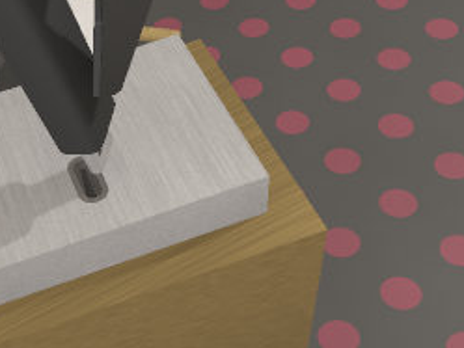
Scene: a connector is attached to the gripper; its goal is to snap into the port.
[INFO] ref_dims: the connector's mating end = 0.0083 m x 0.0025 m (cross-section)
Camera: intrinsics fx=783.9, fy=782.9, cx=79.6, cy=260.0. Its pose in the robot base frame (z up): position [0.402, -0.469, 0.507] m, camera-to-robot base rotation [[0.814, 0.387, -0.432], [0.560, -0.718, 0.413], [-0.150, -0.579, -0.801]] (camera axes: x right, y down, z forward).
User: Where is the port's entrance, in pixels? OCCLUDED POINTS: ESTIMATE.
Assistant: (87, 178)
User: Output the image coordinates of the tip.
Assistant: (102, 154)
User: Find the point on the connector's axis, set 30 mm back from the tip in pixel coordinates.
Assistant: (30, 18)
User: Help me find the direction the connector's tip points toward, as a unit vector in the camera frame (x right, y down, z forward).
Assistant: [0.35, 0.50, 0.79]
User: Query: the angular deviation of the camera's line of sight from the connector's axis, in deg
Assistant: 43 degrees
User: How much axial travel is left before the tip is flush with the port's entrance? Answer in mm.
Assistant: 3.2 mm
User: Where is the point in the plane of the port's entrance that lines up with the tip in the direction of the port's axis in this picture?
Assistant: (104, 167)
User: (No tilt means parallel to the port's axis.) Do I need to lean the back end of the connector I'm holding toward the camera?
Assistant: No.
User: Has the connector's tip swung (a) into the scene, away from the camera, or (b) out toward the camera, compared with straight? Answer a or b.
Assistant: a
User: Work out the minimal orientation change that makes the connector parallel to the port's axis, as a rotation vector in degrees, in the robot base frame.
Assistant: [-9, 8, 0]
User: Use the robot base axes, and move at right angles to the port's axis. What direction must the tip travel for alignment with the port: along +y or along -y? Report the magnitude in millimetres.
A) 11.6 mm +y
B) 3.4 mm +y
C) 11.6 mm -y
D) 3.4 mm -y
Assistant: D
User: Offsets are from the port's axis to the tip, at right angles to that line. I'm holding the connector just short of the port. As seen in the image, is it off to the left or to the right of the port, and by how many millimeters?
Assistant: To the right, 3.2 mm
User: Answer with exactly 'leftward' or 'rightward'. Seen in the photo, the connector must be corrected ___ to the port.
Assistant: leftward
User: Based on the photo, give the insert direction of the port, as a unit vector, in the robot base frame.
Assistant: [0.00, 0.00, -1.00]
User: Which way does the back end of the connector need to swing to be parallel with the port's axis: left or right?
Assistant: right
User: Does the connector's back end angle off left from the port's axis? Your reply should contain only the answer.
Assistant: yes
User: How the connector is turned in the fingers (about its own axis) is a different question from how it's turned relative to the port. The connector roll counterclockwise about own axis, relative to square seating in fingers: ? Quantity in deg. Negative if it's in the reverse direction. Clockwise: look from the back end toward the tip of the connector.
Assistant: -16
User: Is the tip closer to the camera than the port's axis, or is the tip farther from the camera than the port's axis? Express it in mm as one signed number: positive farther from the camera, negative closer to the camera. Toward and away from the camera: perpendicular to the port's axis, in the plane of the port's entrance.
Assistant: 1.7
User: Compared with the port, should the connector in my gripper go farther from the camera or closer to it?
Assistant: It should go closer to the camera.
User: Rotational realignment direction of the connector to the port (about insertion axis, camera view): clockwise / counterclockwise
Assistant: counterclockwise
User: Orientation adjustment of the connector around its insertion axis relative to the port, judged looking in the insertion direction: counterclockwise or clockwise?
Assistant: counterclockwise
